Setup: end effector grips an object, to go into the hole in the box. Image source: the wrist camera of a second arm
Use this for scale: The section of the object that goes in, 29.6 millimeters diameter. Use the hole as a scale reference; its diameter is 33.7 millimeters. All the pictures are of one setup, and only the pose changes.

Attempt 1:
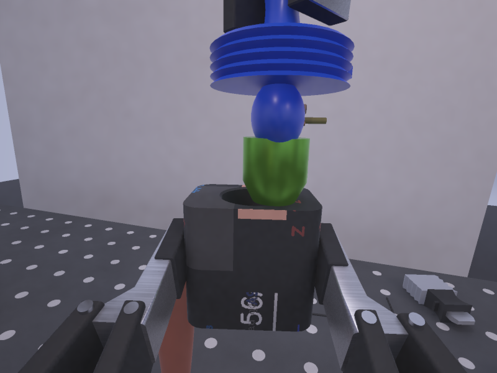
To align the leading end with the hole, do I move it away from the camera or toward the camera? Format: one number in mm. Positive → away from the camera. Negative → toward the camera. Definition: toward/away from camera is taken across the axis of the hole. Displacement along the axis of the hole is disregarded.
8.4
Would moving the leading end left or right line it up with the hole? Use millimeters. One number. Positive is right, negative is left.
-9.2

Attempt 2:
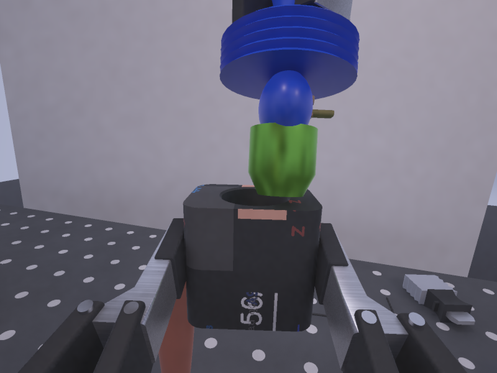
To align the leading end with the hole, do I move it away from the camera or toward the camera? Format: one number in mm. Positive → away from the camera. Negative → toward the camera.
14.0
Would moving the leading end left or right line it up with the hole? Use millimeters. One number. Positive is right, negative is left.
-12.0

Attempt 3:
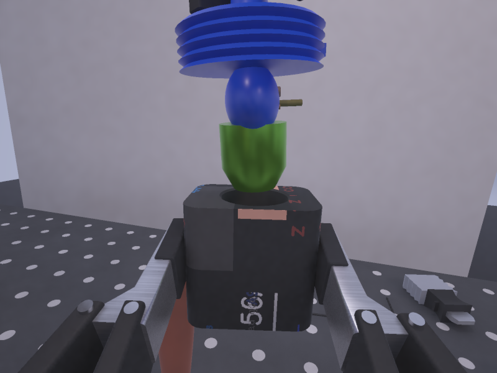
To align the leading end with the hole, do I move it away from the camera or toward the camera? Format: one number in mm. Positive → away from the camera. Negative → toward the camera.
7.3
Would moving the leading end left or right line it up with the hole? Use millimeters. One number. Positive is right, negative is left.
0.3

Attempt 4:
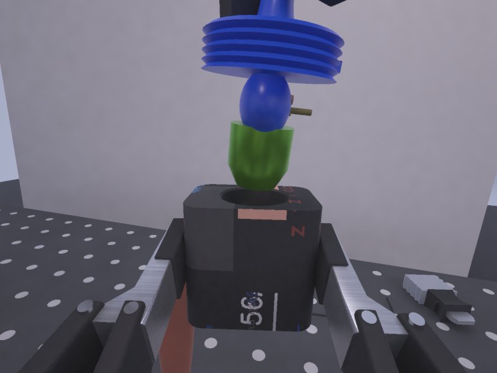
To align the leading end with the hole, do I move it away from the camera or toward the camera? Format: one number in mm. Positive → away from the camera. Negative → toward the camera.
0.1
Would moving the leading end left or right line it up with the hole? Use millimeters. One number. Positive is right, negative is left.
-0.2

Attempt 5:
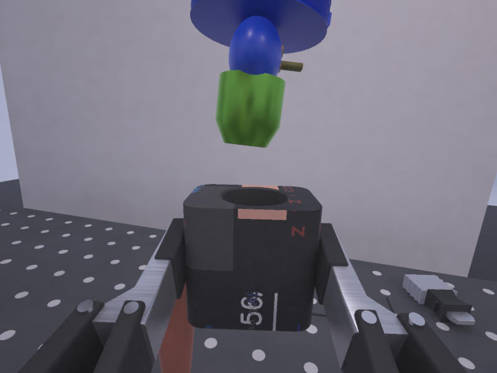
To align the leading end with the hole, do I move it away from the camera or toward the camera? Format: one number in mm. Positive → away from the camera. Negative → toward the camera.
4.7
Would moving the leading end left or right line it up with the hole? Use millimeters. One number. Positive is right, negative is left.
5.3

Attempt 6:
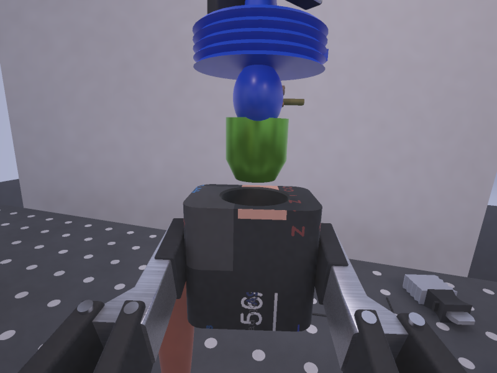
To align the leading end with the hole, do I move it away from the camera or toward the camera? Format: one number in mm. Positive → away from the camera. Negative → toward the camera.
0.0
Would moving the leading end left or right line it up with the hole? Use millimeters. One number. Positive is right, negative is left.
0.0

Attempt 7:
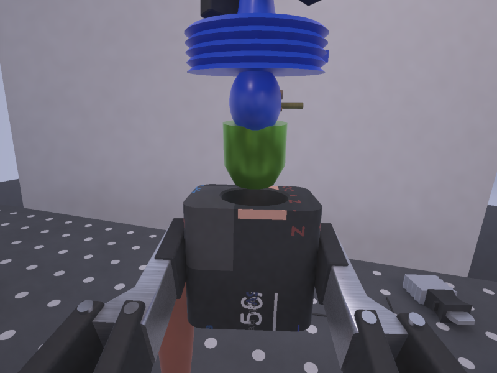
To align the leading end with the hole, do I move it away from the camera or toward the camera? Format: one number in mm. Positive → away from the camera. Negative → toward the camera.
0.5
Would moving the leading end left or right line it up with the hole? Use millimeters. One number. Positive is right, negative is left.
0.5

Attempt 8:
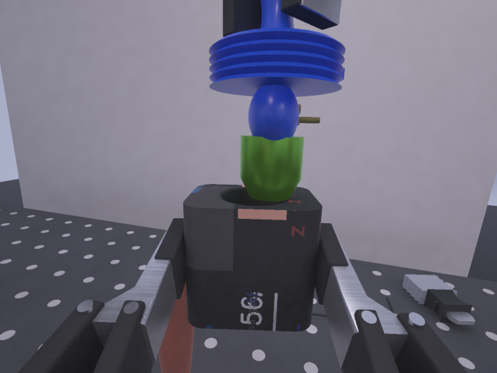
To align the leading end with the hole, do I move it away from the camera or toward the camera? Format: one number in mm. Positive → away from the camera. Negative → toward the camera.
2.8
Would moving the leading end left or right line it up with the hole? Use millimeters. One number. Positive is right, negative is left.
-7.4
